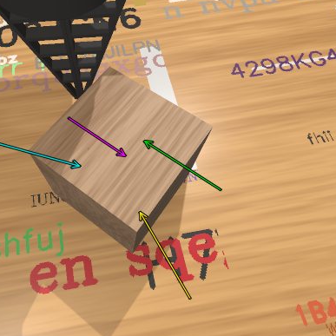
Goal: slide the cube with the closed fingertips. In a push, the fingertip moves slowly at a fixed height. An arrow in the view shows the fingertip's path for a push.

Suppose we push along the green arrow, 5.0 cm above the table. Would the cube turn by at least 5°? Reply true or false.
true
